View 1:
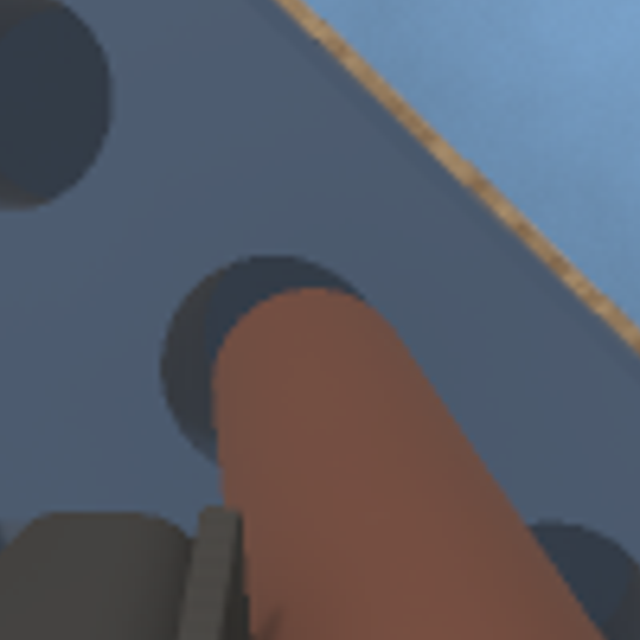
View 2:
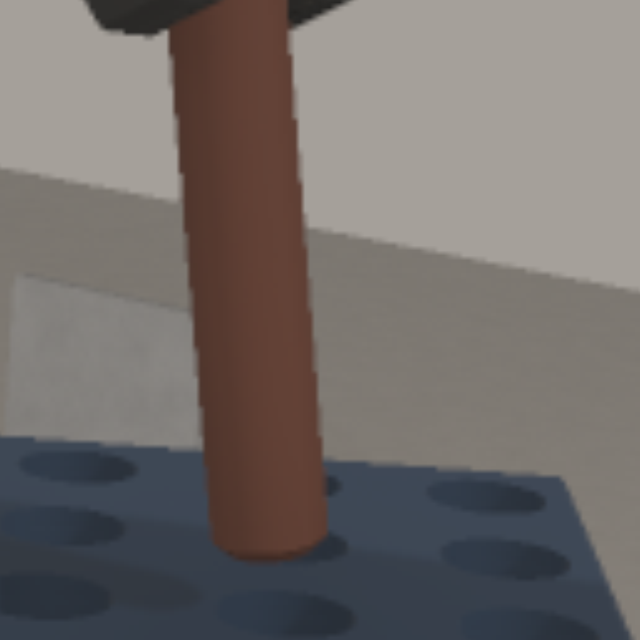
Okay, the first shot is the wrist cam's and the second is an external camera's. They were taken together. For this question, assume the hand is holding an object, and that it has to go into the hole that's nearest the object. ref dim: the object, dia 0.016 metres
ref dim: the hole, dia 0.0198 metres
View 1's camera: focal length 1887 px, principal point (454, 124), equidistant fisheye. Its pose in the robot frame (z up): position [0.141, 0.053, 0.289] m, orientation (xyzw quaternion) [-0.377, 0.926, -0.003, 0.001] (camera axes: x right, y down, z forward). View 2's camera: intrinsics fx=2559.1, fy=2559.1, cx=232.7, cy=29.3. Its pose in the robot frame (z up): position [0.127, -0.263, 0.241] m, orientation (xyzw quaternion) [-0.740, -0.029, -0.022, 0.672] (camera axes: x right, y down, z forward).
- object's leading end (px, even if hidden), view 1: (310, 382)
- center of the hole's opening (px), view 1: (274, 369)
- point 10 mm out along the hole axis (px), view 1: (262, 384)
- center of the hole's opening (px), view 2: (284, 613)
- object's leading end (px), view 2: (270, 547)
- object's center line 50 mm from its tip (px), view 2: (241, 186)
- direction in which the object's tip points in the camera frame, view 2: [0.08, 0.99, 0.15]
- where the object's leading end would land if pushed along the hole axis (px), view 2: (265, 619)
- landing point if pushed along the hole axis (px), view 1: (319, 367)
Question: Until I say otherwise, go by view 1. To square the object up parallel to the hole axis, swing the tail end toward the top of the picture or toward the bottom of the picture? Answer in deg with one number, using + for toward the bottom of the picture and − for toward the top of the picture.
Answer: -4
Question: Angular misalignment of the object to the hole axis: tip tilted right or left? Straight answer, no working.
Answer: left
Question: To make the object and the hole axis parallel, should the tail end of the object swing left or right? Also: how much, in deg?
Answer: left, 8 degrees
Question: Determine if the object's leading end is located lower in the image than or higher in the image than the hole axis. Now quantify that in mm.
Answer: higher, 0.2 mm
